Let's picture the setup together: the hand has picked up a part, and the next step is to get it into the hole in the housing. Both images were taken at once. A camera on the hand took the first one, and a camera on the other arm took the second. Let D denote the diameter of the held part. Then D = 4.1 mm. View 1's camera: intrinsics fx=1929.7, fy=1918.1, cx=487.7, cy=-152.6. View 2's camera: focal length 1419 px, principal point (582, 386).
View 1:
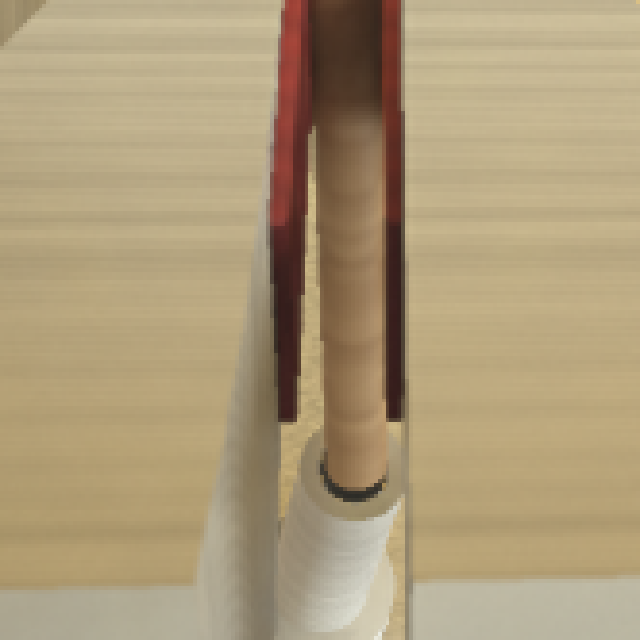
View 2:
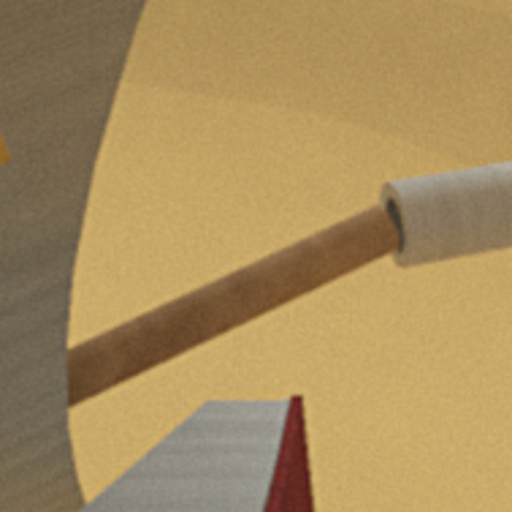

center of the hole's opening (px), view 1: (354, 468)
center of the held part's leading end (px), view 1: (356, 462)
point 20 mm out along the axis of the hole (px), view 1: (400, 318)
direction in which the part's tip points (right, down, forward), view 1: [-0.03, 0.82, 0.57]
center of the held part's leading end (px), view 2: (386, 227)
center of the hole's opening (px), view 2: (394, 225)
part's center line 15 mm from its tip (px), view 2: (224, 304)
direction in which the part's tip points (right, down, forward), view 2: [0.82, -0.45, 0.36]
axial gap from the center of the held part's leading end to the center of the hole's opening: 0.6 mm
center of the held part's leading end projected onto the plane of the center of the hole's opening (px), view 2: (393, 226)
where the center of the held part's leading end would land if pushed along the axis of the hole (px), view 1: (355, 467)
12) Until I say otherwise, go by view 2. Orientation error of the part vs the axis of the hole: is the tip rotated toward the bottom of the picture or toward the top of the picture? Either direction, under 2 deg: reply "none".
up
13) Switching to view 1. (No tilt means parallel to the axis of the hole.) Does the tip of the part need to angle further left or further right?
Further left
